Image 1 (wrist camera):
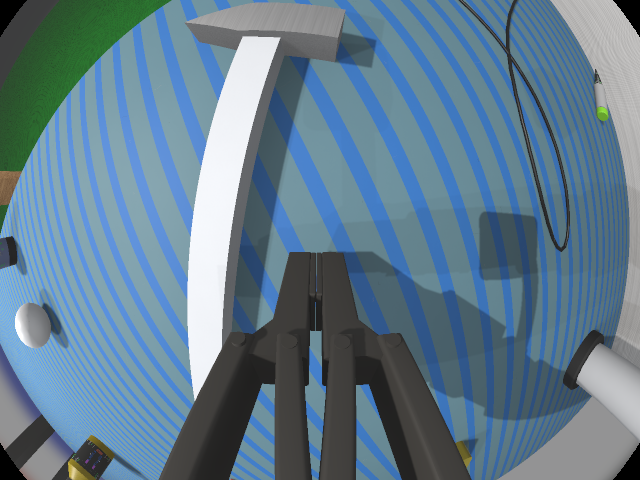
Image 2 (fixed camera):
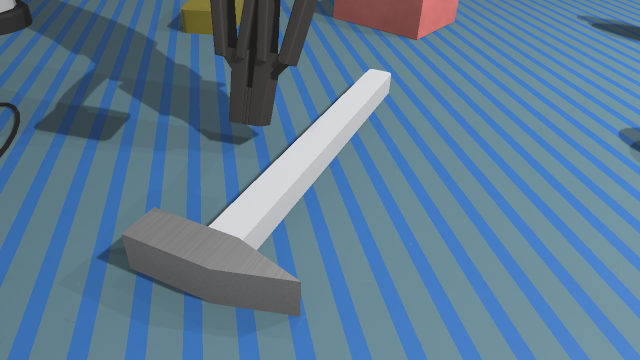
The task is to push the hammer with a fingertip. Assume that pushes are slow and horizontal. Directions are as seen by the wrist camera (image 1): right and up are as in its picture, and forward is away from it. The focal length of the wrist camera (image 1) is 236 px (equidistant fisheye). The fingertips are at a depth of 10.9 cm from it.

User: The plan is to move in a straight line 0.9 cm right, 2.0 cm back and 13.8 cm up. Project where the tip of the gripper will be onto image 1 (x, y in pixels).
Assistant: (333, 17)

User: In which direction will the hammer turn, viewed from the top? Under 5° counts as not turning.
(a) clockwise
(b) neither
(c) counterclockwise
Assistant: c

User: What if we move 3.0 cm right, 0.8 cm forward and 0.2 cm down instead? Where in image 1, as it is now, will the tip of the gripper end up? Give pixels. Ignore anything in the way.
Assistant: (375, 273)

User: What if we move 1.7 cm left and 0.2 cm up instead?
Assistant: (279, 266)

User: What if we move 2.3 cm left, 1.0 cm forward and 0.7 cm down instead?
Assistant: (272, 283)
